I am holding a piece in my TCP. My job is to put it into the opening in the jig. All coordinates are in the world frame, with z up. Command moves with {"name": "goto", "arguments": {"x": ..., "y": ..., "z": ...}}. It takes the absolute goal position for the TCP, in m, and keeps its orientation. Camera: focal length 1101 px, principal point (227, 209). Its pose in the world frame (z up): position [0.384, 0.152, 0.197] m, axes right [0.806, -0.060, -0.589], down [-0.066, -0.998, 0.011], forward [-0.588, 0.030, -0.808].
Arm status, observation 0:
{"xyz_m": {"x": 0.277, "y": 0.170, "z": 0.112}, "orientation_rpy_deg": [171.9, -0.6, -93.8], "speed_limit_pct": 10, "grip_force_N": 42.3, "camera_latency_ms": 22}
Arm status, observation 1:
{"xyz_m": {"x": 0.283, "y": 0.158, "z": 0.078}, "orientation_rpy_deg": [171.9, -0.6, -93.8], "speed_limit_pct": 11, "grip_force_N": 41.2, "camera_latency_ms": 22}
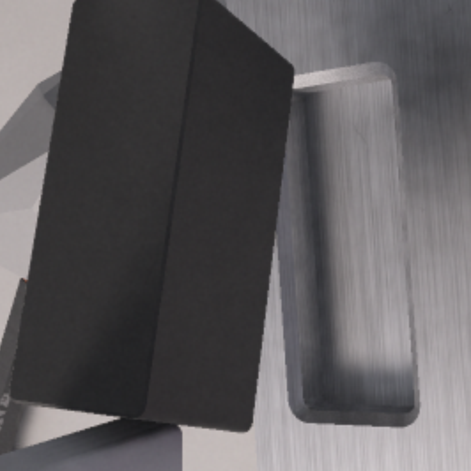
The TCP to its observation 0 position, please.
{"name": "goto", "arguments": {"x": 0.277, "y": 0.170, "z": 0.112}}
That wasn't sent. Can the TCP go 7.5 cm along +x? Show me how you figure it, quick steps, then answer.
Now at {"x": 0.283, "y": 0.158, "z": 0.078}
Move by {"x": 0.075, "y": 0.000, "z": 0.000}
x: 0.283 + 0.075 = 0.358
y: 0.158 + 0.000 = 0.158
z: 0.078 + 0.000 = 0.078
Final answer: {"name": "goto", "arguments": {"x": 0.358, "y": 0.158, "z": 0.078}}
